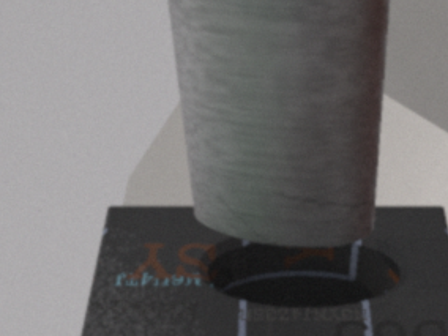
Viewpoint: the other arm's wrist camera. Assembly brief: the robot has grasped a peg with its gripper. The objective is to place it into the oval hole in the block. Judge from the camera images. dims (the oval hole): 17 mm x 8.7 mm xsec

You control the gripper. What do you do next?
Swing the peg's tail end 4° towards the camera, pivoting on its tip. Twist it 13° counterclockwise, as seen from its tail end. Move the peg 1.9 mm right. Then guide it straight in.
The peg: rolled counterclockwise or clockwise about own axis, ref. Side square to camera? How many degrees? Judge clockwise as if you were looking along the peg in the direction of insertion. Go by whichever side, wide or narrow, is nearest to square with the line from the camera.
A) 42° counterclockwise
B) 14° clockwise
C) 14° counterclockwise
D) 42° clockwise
B
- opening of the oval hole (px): (303,265)
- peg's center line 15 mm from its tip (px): (277,44)
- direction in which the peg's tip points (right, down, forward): [0.03, 0.69, 0.72]
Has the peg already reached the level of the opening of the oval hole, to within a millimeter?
no
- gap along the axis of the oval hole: 4.8 mm
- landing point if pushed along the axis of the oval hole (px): (282,269)
